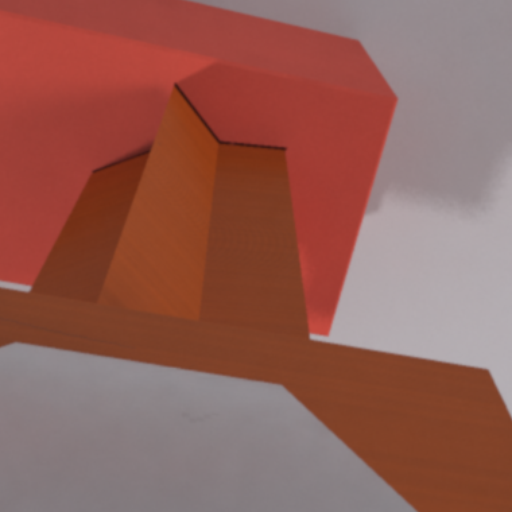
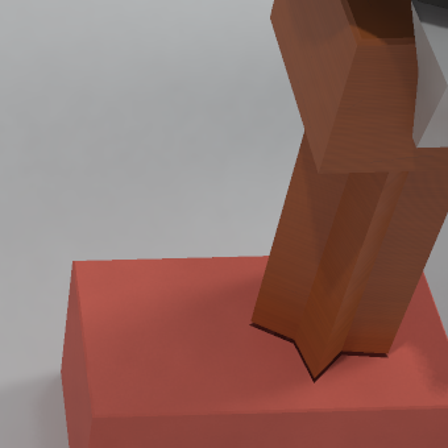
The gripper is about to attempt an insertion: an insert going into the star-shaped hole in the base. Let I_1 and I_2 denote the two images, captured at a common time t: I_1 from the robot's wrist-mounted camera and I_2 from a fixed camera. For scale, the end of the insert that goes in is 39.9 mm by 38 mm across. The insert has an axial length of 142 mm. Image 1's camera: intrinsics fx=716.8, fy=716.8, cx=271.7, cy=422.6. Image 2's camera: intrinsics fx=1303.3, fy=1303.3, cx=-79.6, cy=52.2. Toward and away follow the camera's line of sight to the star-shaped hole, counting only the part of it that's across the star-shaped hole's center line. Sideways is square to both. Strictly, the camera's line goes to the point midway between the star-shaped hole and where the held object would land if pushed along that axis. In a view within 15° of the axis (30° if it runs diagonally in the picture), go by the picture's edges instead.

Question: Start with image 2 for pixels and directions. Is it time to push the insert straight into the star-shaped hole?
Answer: Yes. It's lined up and straight, so guide it straight in.
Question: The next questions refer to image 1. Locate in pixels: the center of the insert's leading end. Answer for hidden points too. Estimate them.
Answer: (193, 193)
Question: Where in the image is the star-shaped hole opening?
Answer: (194, 191)
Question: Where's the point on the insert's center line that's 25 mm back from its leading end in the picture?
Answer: (184, 241)
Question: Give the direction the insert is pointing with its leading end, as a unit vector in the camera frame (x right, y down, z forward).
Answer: [-0.03, -0.61, 0.79]
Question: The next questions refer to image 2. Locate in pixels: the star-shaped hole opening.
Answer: (320, 323)
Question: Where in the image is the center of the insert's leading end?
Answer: (320, 319)
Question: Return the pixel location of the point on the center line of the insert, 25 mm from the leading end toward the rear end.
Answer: (337, 269)
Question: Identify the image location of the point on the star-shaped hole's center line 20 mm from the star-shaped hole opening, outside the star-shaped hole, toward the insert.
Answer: (333, 283)
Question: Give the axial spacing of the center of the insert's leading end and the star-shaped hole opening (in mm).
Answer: 1.7
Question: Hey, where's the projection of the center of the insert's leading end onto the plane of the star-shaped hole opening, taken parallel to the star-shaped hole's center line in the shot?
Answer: (319, 322)
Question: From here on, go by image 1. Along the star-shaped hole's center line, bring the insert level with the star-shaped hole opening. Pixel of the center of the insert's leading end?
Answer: (193, 190)
